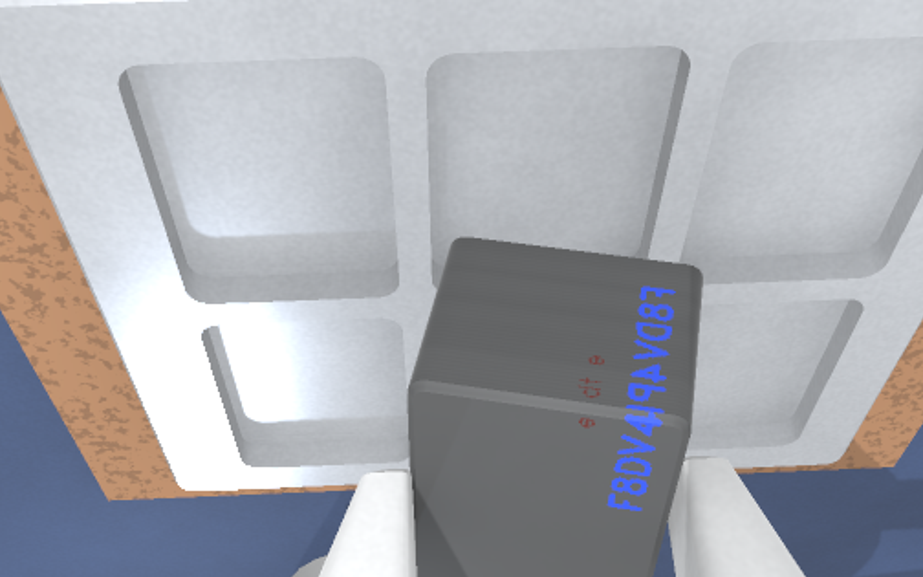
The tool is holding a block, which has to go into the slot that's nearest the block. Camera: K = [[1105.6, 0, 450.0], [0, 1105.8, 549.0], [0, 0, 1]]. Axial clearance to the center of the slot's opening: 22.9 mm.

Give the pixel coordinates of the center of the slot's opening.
[547, 185]

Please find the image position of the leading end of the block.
[561, 374]

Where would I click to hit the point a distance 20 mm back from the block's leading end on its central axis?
[535, 518]

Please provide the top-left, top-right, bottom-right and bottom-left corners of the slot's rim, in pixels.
[425, 54], [695, 44], [641, 287], [432, 295]

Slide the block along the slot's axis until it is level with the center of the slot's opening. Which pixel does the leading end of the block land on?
[543, 213]

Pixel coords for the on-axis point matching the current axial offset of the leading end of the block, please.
[566, 349]

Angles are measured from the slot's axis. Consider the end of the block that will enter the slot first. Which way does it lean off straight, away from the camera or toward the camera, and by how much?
Away from the camera, 12°

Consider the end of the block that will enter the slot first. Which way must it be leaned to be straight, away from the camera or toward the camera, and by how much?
Toward the camera, 12°

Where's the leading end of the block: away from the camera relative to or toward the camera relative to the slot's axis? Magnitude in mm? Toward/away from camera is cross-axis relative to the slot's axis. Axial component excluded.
Away, 4.2 mm

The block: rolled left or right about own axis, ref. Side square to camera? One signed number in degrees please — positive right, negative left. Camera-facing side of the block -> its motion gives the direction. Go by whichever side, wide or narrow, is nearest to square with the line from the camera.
-2

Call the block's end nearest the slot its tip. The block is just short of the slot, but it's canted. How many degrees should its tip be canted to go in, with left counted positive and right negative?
+12°

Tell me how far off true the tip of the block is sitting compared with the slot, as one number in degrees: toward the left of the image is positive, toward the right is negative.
-12°

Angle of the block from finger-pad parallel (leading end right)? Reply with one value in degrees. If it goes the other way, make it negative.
13
